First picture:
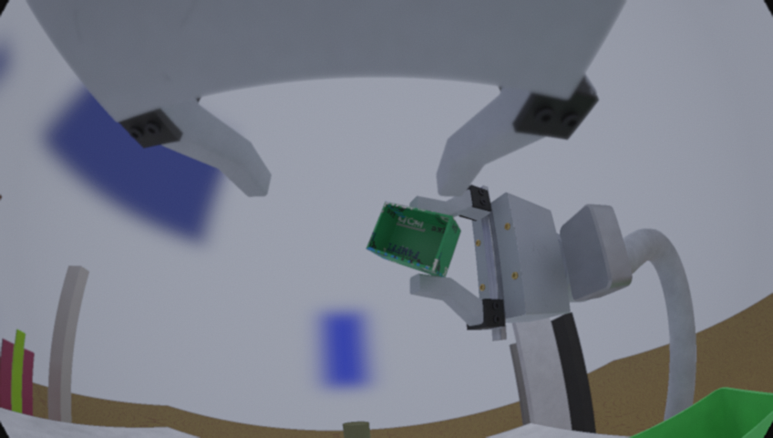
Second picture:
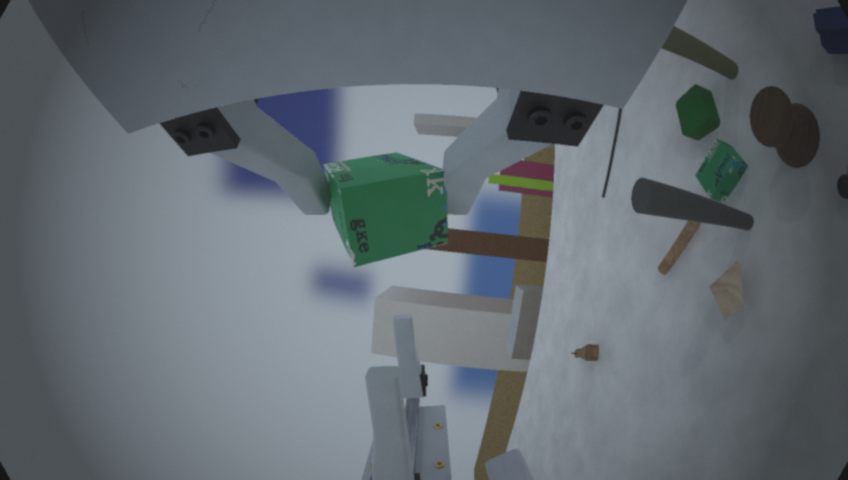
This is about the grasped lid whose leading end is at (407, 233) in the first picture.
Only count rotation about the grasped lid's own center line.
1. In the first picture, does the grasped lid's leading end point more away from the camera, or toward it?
toward

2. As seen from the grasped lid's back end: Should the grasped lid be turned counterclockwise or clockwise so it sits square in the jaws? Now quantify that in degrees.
clockwise, 23.8°

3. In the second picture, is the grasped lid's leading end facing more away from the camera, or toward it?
away
